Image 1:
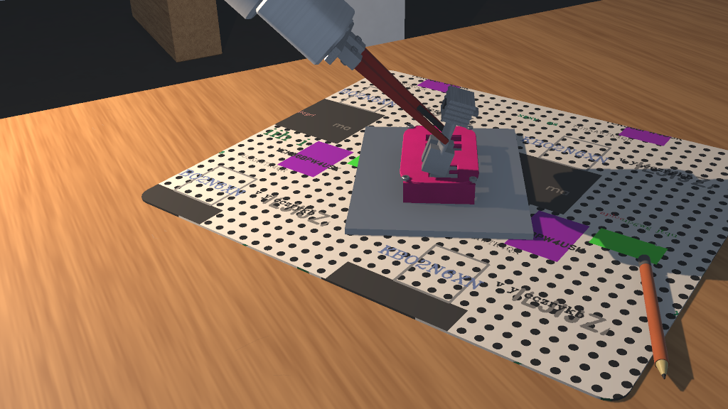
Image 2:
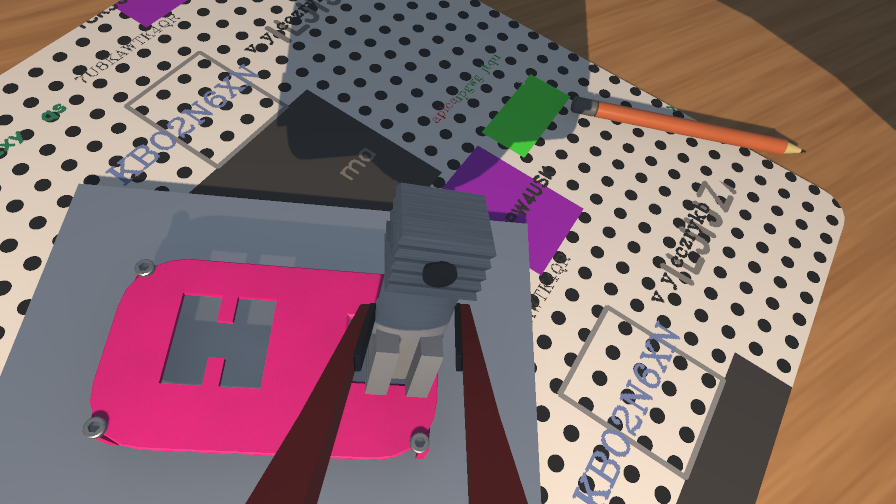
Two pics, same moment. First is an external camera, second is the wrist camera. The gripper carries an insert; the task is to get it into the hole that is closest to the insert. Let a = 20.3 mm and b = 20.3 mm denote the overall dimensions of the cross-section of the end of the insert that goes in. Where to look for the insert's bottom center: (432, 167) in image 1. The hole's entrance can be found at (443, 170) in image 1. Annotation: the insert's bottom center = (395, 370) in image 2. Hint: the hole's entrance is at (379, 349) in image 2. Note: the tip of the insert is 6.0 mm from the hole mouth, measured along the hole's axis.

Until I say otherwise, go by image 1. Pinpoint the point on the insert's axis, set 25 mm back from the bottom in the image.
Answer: (442, 143)

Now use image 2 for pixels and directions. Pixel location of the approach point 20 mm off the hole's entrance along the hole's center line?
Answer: (380, 329)

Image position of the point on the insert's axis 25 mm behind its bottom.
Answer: (410, 325)

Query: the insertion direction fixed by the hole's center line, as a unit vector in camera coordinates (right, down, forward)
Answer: [-0.13, 0.46, 0.88]

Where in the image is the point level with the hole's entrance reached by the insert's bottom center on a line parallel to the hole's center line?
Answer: (394, 375)

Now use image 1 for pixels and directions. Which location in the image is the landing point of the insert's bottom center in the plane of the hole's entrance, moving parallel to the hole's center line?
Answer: (432, 173)

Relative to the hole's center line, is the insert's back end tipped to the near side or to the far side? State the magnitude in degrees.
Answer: near side, 6.9°

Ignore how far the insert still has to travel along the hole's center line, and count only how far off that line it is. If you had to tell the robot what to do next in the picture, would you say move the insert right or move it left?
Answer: I'd say move it right.

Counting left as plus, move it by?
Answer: -8.9 mm

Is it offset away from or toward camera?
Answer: Toward

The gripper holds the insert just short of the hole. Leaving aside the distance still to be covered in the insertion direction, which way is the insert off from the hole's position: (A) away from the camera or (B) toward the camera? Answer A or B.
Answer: B

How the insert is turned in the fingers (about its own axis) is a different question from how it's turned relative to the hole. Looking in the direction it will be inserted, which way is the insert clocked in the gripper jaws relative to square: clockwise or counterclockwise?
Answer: Counterclockwise

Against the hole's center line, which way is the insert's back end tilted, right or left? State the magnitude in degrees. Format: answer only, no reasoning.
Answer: right, 17.8°

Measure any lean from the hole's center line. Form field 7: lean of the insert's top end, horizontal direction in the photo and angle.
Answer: Right, 17.8°
